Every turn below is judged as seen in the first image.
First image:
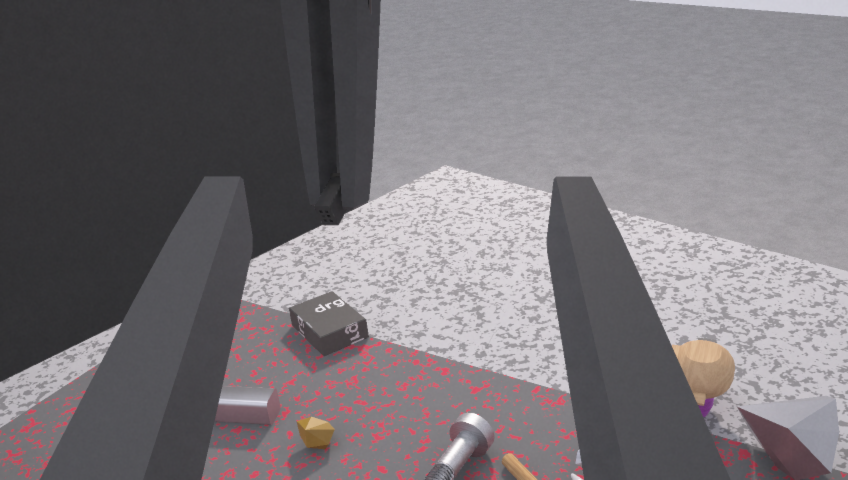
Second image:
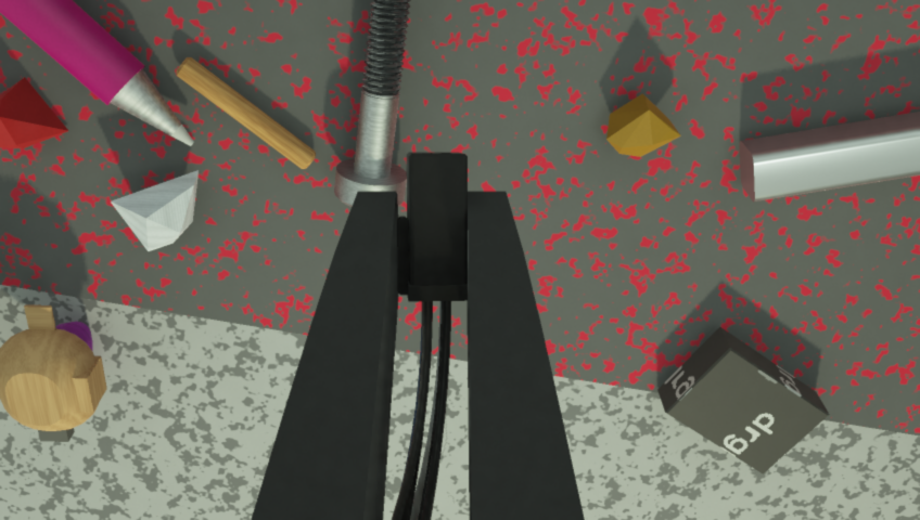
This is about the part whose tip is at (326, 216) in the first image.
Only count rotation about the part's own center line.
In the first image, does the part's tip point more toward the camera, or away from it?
toward
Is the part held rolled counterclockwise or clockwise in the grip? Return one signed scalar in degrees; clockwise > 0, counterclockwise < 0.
-5
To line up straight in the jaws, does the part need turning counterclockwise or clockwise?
clockwise
